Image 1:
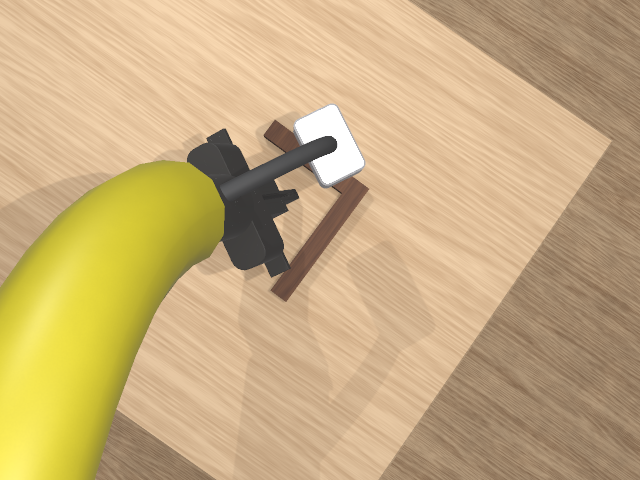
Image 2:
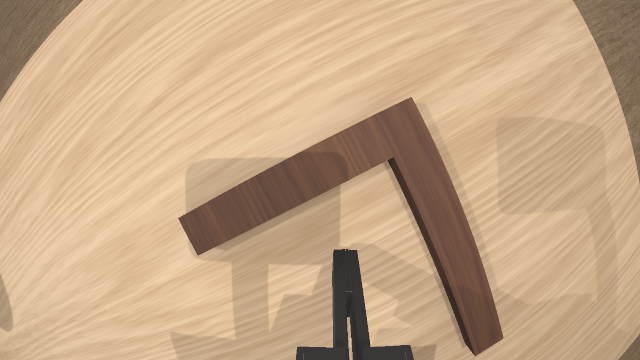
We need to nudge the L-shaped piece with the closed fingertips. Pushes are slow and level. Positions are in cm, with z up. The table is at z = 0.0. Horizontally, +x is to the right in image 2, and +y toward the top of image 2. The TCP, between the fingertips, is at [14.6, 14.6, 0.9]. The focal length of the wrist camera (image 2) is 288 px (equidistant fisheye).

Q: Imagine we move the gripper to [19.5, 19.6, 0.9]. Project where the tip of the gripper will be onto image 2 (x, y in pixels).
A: [452, 150]

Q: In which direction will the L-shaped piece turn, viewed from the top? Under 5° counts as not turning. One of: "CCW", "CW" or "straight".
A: straight
